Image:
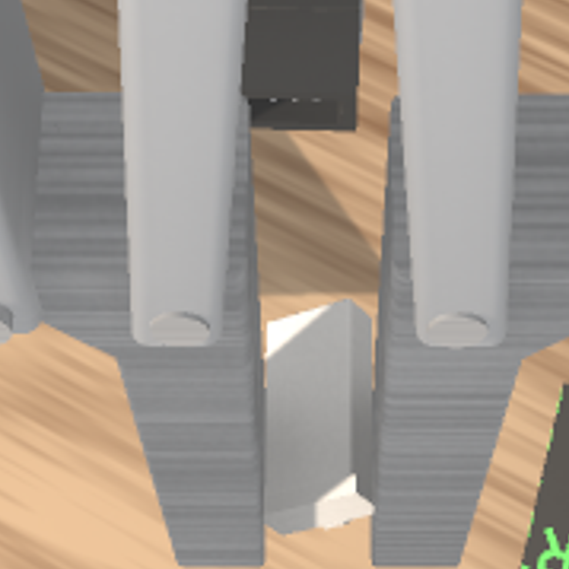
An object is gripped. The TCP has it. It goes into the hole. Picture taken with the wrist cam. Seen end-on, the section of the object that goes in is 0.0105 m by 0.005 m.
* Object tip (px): (318, 319)
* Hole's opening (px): (294, 111)
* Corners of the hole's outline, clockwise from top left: (245, 98), (342, 100), (342, 124), (247, 121)
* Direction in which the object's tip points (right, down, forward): [0.01, -0.92, 0.39]
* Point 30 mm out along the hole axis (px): (284, 357)
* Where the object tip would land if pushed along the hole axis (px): (326, 85)
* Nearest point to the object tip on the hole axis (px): (285, 339)
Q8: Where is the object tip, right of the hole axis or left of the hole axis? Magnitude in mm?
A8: Right, 4 mm
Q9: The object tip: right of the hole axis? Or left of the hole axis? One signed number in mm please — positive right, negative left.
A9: +4
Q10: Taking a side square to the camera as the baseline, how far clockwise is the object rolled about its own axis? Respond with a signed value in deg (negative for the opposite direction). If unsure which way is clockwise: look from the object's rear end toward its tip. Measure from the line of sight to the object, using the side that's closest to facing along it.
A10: -31
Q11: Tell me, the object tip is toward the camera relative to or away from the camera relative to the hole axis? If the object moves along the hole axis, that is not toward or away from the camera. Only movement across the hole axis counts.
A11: Toward
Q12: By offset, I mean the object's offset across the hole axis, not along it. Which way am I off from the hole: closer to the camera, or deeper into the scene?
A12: Closer to the camera.
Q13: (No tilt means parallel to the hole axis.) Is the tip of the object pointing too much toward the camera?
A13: No
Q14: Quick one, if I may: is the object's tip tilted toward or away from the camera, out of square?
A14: Away
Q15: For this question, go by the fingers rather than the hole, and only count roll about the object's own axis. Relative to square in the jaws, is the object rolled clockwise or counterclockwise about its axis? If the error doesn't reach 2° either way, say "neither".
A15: Counterclockwise
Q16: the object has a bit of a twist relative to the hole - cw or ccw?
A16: ccw
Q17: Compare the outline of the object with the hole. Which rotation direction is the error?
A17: Counterclockwise
